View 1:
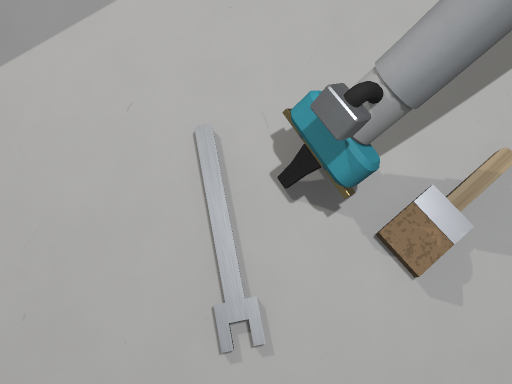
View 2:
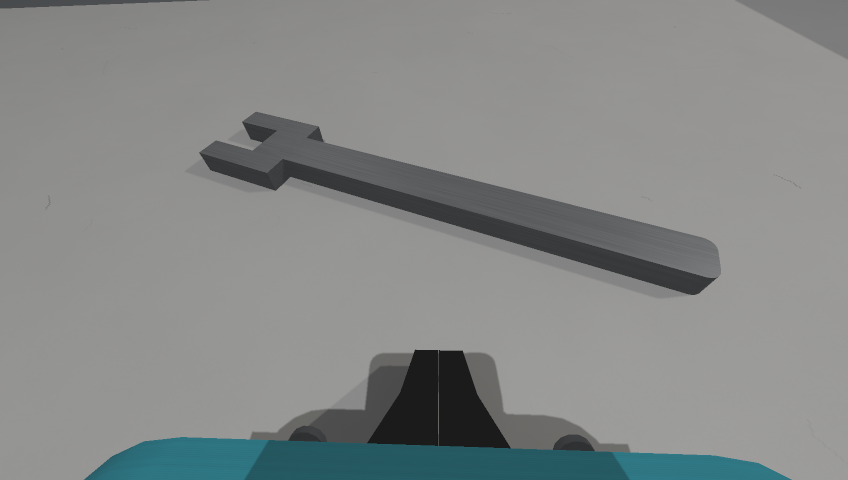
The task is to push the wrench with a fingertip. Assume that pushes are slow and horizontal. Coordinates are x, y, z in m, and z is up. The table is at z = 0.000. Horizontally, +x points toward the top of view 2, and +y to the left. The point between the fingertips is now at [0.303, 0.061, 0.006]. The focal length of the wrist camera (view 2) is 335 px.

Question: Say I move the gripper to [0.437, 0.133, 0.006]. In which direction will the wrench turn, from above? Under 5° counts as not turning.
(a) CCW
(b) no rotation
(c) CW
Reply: c

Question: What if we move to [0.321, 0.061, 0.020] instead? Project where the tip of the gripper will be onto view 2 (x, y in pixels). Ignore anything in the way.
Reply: [437, 278]

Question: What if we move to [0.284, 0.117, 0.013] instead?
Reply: [209, 432]

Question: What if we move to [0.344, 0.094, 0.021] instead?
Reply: [338, 220]

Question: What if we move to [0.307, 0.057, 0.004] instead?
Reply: [451, 349]
